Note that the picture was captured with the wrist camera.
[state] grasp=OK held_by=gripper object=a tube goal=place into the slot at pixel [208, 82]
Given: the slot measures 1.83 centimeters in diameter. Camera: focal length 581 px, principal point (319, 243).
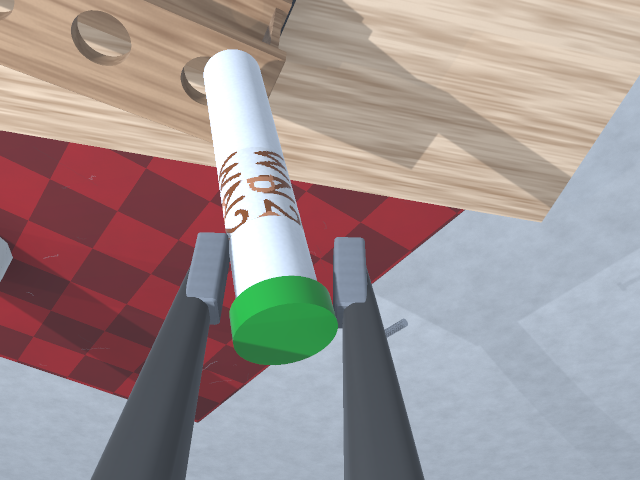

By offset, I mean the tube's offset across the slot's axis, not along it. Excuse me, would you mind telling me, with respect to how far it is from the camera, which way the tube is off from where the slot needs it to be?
Too near the camera

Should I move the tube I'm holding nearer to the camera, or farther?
I should move it farther.

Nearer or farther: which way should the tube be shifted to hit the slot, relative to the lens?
Farther

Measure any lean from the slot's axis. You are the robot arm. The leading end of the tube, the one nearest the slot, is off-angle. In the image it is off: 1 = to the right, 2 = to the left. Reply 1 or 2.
2

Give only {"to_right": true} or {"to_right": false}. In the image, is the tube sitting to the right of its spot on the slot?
{"to_right": true}

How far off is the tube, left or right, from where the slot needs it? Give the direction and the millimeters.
6.3 mm right
